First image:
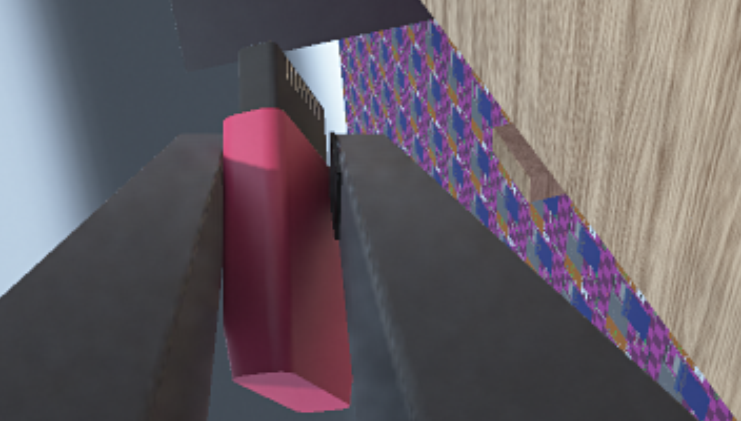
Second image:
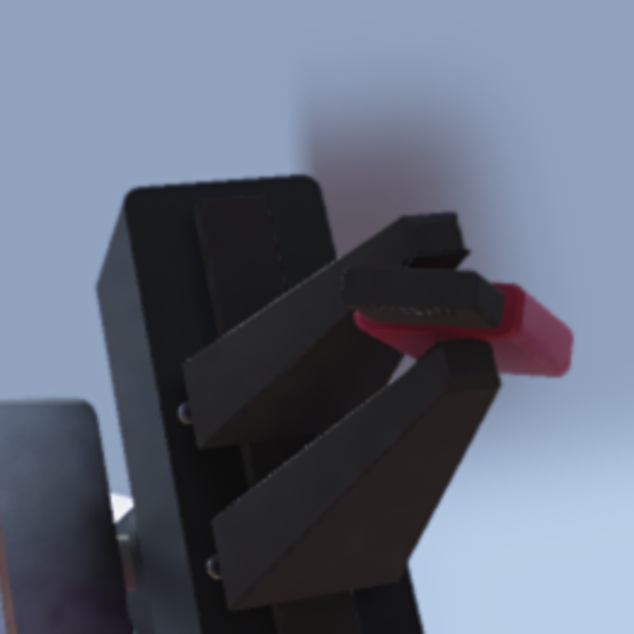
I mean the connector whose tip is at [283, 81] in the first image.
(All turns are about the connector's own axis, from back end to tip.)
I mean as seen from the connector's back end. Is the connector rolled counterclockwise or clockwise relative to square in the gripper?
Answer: Counterclockwise
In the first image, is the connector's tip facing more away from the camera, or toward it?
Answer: Away
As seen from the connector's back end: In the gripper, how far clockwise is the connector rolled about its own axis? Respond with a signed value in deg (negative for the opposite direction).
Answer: -22
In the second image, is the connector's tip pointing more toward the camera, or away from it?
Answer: Toward
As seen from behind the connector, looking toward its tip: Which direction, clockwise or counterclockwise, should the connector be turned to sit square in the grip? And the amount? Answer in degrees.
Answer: Clockwise, 22 deg
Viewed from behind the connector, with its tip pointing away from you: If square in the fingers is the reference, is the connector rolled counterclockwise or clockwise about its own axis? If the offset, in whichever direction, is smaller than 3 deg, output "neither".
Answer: Counterclockwise
